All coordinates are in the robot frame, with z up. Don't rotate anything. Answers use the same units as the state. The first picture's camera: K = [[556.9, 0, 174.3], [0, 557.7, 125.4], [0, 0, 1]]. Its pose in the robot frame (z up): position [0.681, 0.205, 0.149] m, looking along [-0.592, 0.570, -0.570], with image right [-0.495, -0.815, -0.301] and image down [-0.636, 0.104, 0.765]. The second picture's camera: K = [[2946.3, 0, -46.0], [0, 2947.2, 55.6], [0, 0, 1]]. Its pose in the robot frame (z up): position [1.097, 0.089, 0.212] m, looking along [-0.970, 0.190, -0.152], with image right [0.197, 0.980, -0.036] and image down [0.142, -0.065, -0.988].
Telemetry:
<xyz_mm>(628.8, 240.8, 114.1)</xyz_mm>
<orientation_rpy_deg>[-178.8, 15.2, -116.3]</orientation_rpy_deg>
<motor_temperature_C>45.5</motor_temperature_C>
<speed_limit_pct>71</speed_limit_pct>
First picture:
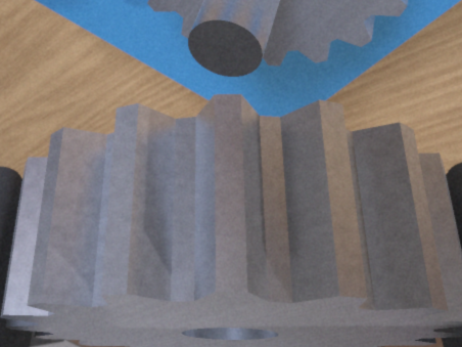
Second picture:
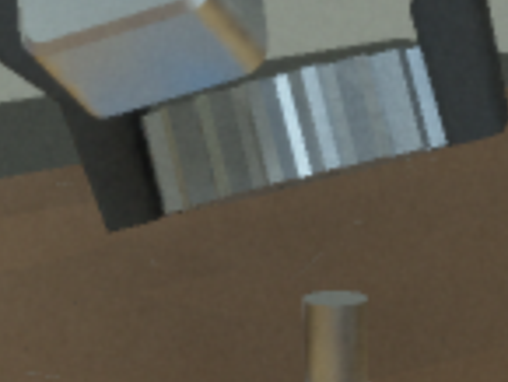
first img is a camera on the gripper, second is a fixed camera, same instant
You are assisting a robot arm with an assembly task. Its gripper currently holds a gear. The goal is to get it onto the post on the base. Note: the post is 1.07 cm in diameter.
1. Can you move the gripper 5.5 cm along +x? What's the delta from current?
(55.0, 0.0, 0.0)
